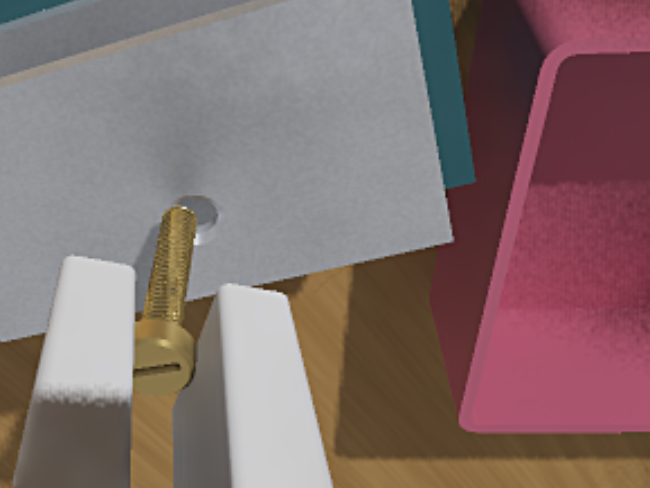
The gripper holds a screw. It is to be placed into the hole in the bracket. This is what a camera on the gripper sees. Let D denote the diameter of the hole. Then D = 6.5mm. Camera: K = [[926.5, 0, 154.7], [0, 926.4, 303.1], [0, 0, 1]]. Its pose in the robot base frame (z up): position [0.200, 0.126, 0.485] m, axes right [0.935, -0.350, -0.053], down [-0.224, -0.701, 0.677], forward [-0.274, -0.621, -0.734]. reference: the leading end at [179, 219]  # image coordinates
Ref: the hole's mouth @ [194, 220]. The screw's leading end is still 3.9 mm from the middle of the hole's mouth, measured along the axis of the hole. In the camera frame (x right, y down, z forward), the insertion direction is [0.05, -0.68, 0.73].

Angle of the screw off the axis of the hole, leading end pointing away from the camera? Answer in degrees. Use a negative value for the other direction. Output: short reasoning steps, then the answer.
If it were straight, the screw would be seen about 38° from end-on
It's seen about 38° from end-on
Its tail end leans 38 - 38 = 0°
Answer: 0
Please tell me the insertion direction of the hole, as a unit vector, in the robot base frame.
[0.00, 0.00, -1.00]
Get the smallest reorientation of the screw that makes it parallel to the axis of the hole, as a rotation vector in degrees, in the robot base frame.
[2, 4, 0]
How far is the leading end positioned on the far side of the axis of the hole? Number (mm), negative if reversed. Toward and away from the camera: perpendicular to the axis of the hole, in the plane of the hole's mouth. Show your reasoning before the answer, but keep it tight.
Leading end at [179, 219], hole at [194, 220]
Gap along the axis ≈ 3.9 mm
Pushed straight in, it lands at [180, 202]
Its miss has a component of 17.3 px nearer to the camera
Scale that way ≈ 5.7 px/mm
Offset = 17.3 / 5.7 = 3.0 mm
Answer: -3.0
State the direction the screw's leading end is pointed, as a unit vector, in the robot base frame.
[0.07, -0.03, -1.00]
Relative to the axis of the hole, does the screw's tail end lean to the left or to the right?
left
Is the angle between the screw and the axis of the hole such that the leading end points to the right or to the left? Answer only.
right
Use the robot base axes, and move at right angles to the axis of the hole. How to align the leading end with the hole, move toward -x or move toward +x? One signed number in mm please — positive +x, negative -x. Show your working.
Move to the right ≈ 2.1 mm, along [0.93, -0.36, 0.00]
Move further from the camera ≈ 3.0 mm, along [-0.36, -0.93, 0.00]
x: 2.1 × 0.93 + 3.0 × -0.36 = 0.9 mm
Answer: +0.9
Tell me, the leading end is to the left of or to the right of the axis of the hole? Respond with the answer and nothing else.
left
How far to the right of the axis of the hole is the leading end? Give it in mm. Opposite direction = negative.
-2.1
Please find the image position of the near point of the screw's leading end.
[180, 205]
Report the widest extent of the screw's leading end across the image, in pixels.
35 px
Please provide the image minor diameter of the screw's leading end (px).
28 px
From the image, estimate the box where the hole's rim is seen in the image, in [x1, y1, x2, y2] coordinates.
[171, 202, 217, 238]
